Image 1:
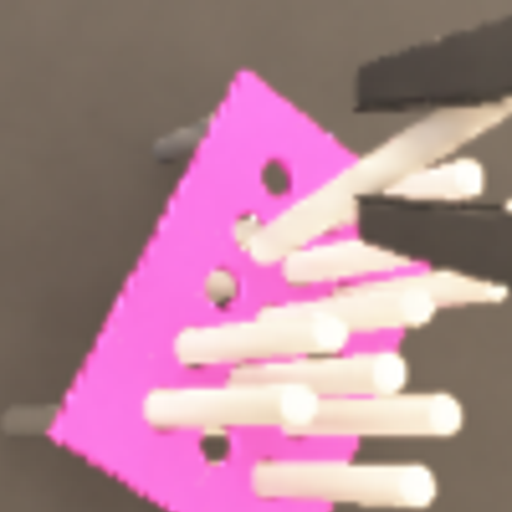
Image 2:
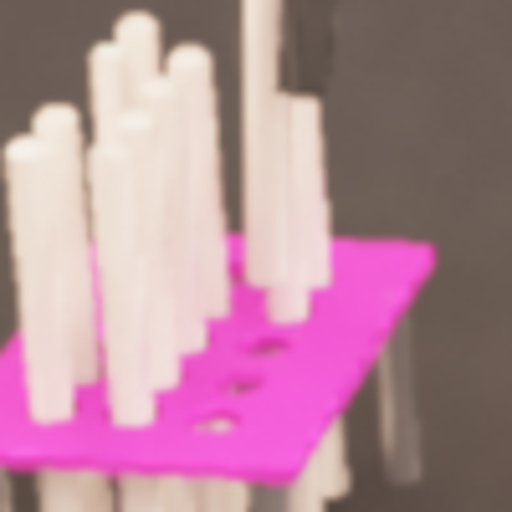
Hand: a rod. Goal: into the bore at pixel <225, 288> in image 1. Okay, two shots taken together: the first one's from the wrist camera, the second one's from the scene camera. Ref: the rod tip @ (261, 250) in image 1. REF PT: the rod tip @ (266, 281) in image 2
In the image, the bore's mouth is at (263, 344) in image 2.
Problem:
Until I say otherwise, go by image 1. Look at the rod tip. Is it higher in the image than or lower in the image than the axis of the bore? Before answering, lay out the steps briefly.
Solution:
Tip at (261, 250), bore at (225, 288)
Gap along the axis ≈ 11.0 mm
Pushed straight in, it lands at (224, 258)
Its miss has a component of 29.0 px toward the top of the picture
Scale that way ≈ 6.25 px/mm
Offset = 29.0 / 6.25 = 4.6 mm
So: Higher
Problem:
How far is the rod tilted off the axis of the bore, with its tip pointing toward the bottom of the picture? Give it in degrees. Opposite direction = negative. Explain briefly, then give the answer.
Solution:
Tip at (261, 250)
50 mm back along its center line: (466, 115)
If it were straight, that would be at (487, 198)
The difference has a component of 85.8 px toward the top of the picture
At about 8.26 px/mm, that's 85.8 / 8.26 = 10.4 mm
Its tail end leans asin(10.4 / 50) = 12° that way, so its tip points toward the bottom of the picture
So: 12
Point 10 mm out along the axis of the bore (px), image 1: (258, 281)
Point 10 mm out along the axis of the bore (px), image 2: (258, 274)
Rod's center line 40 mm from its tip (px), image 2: (267, 19)
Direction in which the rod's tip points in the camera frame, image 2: [-0.02, 0.89, 0.46]
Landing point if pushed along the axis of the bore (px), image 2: (272, 358)
